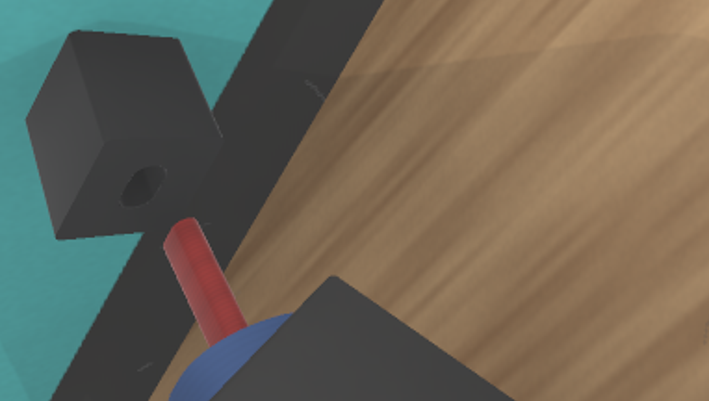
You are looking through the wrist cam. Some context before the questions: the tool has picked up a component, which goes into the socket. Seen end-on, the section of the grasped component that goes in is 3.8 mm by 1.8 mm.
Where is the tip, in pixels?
[179, 232]
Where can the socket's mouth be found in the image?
[143, 187]
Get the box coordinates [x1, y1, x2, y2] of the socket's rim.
[119, 166, 166, 207]
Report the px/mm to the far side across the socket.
8.3
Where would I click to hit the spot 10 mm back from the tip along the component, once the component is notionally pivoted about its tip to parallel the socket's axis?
[214, 326]
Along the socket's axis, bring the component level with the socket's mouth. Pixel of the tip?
[174, 217]
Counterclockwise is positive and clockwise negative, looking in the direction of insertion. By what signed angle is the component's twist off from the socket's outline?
+5°
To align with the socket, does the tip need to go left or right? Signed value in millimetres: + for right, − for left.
-1.2
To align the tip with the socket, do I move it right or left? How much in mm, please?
1.2 mm left
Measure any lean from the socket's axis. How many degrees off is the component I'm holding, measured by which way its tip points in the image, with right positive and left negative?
-4°
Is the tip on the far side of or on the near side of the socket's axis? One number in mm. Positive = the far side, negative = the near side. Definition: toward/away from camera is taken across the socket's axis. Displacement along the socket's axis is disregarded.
+5.0
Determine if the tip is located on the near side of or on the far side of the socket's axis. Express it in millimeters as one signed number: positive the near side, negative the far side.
-5.0
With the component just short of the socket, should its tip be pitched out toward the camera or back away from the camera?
Back away from the camera
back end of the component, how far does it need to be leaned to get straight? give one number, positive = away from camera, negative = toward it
-8°
